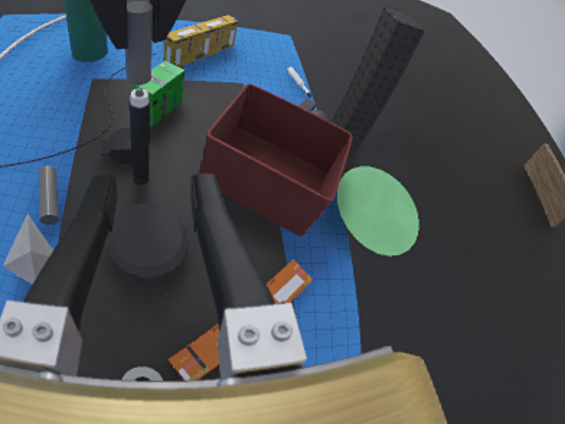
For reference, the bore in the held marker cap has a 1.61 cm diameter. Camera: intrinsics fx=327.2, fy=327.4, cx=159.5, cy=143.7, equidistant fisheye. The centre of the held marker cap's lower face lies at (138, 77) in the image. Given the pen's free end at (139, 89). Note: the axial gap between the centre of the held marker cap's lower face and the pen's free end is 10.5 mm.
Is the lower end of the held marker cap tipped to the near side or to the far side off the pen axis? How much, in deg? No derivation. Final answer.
0 degrees

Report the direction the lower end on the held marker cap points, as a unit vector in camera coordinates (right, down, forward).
[-0.03, 0.66, 0.75]

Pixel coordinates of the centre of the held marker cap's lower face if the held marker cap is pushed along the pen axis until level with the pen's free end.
(138, 88)
